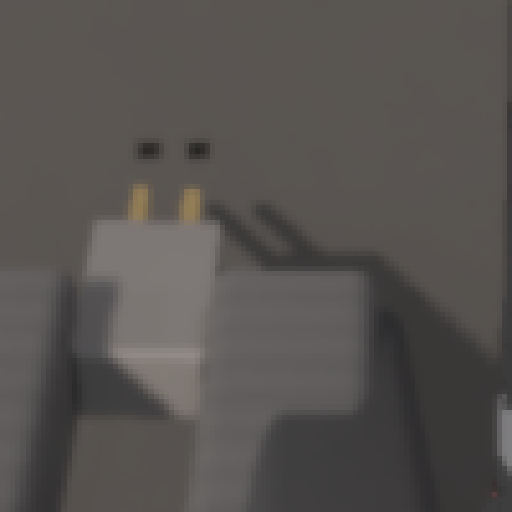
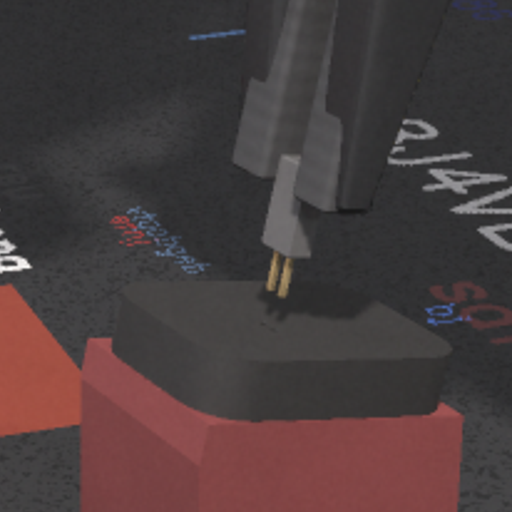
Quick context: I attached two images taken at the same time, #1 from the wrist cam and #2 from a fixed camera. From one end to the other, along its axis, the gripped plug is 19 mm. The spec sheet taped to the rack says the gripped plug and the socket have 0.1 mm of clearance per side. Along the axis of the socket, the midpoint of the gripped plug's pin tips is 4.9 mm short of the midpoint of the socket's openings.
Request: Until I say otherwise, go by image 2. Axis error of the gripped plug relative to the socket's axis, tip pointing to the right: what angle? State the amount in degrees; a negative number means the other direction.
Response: 0
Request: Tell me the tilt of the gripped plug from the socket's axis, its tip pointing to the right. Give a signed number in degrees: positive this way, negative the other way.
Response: 0
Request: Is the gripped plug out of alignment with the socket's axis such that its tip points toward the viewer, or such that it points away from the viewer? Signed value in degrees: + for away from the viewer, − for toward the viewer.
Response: 0
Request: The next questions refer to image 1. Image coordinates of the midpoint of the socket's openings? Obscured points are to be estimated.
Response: [174, 153]
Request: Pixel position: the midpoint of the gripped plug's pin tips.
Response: [167, 195]
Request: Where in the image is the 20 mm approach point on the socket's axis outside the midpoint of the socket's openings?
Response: [146, 347]
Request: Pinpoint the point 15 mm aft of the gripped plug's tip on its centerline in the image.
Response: [145, 344]
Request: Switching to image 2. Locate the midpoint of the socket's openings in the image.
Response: [268, 326]
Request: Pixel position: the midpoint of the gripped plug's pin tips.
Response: [275, 293]
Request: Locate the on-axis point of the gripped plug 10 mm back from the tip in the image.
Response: [291, 223]
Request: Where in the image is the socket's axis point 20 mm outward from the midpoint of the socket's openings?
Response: [300, 187]
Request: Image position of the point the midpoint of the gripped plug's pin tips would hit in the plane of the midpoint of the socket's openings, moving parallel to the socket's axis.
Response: [268, 326]
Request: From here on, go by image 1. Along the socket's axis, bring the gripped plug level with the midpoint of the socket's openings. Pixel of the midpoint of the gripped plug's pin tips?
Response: [173, 151]
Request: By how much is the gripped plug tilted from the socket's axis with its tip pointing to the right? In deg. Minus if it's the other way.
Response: 0
